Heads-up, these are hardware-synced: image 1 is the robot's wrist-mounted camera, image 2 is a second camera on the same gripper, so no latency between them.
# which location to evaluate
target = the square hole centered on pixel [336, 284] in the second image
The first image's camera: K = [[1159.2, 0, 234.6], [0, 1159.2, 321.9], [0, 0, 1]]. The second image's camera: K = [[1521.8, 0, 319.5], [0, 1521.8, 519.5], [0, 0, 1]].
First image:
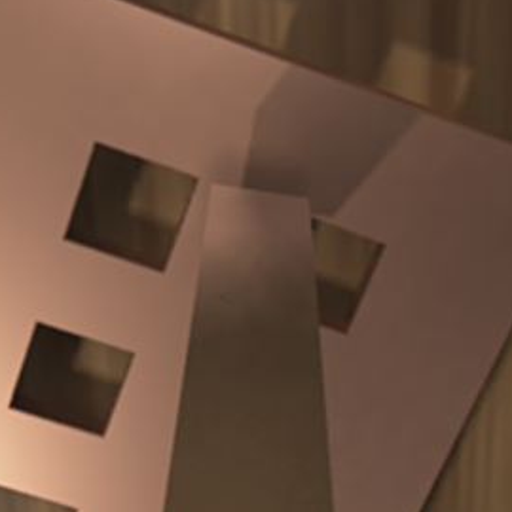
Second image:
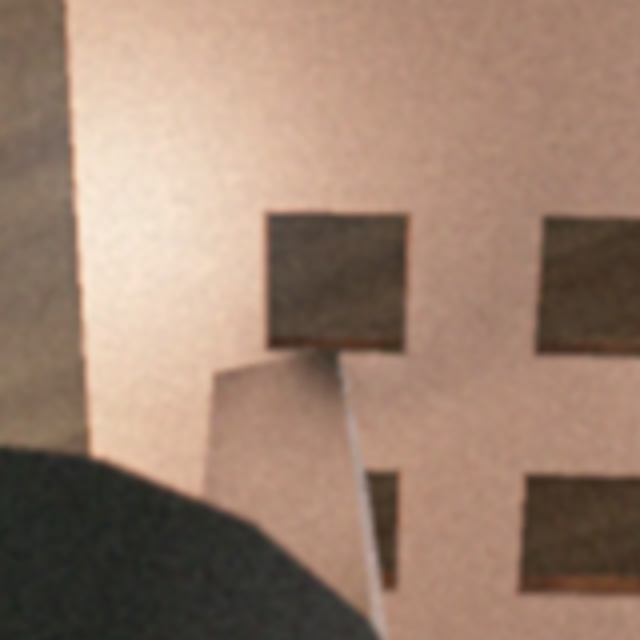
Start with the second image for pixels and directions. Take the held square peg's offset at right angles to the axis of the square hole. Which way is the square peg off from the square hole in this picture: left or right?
left

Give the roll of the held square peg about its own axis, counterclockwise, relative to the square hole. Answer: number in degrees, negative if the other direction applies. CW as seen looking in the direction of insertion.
12

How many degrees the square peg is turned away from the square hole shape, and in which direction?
12° counterclockwise

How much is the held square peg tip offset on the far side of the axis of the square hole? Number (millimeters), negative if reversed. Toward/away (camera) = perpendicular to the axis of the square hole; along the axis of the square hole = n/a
15.3

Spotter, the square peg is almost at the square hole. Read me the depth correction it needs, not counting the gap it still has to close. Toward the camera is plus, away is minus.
+15.3 mm

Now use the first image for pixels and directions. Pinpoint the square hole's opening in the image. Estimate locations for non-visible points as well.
[318, 273]

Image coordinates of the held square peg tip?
[253, 234]

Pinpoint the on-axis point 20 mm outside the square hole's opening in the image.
[327, 317]

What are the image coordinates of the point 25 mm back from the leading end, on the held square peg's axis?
[250, 296]

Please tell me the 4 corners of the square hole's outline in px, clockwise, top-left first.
[289, 210], [386, 244], [346, 334], [252, 302]

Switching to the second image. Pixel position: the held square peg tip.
[288, 414]

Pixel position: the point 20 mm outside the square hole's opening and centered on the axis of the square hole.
[332, 330]

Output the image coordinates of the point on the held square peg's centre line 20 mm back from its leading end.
[290, 479]

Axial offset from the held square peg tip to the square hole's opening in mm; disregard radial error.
8.9 mm

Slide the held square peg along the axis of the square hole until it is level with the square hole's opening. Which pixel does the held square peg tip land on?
[292, 391]

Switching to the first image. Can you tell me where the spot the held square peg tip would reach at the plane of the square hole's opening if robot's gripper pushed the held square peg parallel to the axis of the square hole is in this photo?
[251, 218]

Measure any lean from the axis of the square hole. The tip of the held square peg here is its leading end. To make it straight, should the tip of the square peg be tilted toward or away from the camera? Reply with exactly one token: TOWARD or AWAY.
AWAY

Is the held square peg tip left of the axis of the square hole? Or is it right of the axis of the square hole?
Left

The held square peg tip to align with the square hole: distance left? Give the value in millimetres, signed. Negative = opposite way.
-10.1
